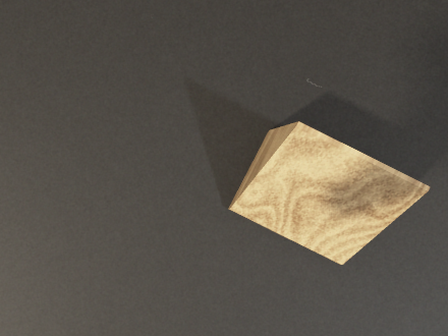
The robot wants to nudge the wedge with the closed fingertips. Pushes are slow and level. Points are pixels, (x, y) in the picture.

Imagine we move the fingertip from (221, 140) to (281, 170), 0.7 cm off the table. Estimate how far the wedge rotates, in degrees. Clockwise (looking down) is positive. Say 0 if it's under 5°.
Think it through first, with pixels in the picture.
In the picture, it goes mostly right.
The center of mass is at (322, 186). Projected to the push's height, it's at (315, 186).
The push's line passes through the center of mass.
Pushing right, through the center of mass, slides it with almost no turn.
Answer: 0
